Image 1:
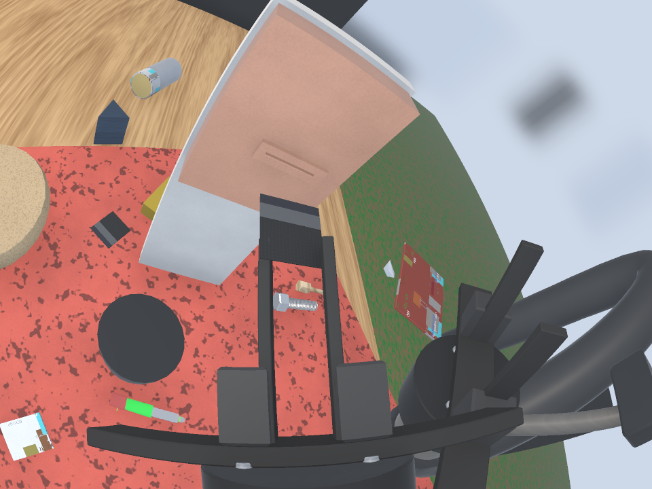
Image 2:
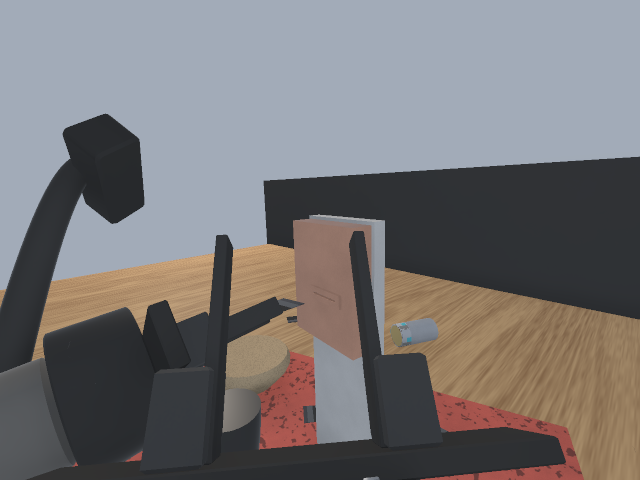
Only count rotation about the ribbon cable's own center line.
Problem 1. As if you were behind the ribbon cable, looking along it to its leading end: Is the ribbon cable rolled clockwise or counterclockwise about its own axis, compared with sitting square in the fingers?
Clockwise

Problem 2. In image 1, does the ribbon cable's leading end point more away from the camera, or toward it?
Away
